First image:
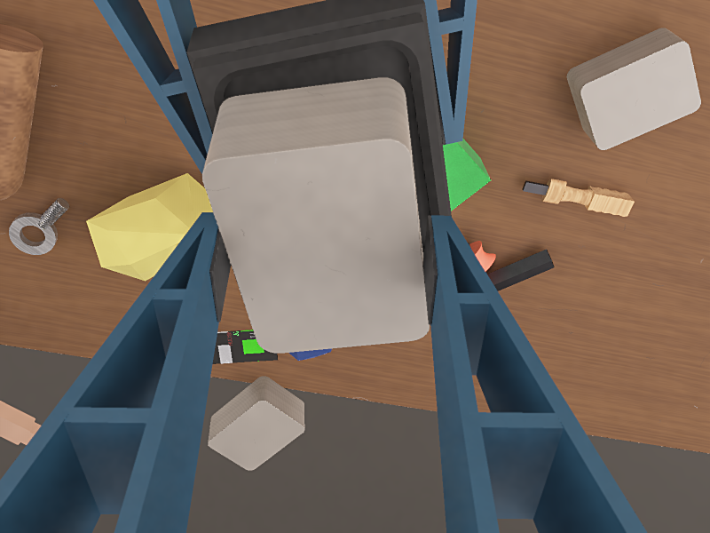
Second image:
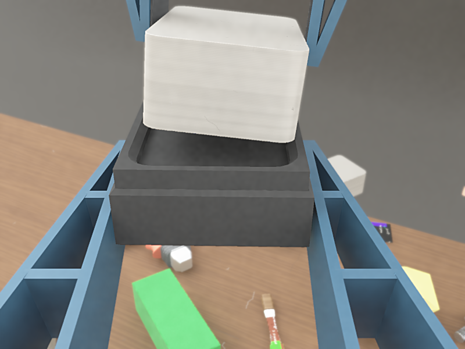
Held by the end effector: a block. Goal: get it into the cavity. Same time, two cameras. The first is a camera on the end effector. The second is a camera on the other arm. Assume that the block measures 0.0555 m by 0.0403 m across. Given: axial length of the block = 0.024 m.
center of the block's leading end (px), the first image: [328, 192]
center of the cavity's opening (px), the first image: [336, 177]
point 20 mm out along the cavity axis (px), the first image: [342, 223]
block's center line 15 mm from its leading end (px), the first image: [327, 234]
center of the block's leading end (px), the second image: [224, 103]
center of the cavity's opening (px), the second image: [216, 117]
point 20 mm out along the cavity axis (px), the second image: [215, 53]
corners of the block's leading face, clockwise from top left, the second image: [173, 74], [285, 86], [295, 144], [139, 127]
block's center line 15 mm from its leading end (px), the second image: [229, 54]
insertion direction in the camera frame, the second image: [0.00, 0.86, 0.51]
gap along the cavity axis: 4.2 mm
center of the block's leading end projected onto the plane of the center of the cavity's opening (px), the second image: [224, 116]
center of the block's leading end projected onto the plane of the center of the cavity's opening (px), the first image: [328, 183]

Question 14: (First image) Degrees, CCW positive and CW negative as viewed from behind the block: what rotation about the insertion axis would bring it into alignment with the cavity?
2°

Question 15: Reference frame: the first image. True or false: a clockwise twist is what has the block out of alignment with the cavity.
True

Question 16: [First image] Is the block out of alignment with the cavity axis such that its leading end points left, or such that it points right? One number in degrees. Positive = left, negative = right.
-5

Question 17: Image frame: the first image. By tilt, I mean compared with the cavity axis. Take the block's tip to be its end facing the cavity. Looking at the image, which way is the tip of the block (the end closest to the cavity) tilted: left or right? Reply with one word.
right

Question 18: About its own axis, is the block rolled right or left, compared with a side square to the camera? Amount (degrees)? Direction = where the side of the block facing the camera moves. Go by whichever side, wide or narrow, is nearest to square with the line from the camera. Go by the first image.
left, 12°

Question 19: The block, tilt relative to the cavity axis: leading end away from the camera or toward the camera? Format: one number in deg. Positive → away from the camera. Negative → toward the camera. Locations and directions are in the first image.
-6

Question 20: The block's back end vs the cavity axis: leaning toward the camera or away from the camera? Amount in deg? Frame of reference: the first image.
away, 6°

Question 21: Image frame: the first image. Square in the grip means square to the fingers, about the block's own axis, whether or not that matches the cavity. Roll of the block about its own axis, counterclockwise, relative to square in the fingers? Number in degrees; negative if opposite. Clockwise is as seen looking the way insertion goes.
9

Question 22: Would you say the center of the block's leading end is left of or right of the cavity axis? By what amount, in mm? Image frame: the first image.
left, 2.2 mm

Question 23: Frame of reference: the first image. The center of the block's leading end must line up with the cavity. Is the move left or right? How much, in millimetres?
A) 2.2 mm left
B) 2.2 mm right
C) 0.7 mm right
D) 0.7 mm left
B

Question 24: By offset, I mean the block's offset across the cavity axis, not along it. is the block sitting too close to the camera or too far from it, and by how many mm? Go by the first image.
too far from the camera, 1.4 mm

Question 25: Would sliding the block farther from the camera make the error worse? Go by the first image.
Yes
